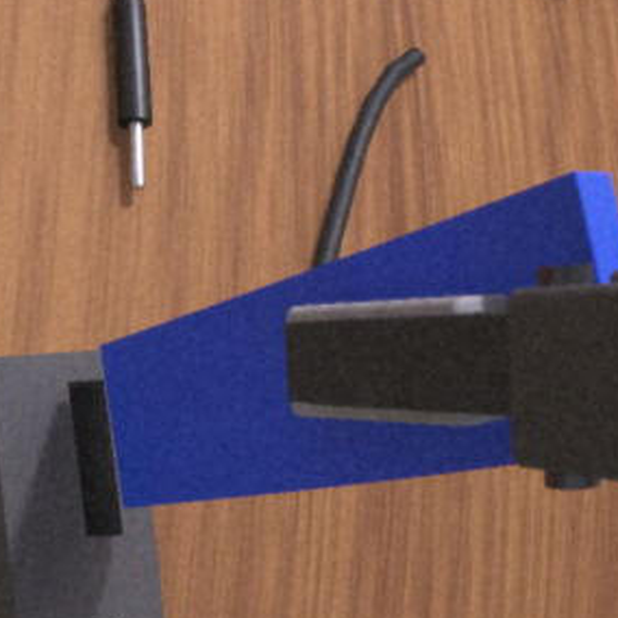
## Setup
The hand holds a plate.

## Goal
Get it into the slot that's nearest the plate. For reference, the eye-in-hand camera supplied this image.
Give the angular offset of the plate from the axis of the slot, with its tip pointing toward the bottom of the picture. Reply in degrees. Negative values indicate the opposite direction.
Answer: 0.0
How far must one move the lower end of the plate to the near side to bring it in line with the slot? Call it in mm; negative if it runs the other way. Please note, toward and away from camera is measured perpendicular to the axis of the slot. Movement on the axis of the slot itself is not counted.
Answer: 2
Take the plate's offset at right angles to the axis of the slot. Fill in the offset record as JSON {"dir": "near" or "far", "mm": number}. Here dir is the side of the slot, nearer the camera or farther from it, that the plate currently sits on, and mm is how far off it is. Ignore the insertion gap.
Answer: {"dir": "far", "mm": 2}
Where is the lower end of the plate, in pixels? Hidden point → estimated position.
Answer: (128, 424)
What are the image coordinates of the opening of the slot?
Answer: (95, 459)
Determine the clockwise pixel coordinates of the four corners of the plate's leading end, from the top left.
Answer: (99, 345), (133, 342), (157, 502), (122, 508)
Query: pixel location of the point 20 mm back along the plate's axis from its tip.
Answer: (199, 409)
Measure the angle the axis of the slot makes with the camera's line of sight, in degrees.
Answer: 30.2
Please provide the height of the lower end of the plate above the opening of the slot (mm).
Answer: 10
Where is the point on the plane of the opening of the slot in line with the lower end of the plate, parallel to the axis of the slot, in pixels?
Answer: (99, 431)
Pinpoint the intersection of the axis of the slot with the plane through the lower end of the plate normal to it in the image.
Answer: (125, 454)
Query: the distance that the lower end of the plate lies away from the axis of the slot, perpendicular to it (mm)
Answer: 5
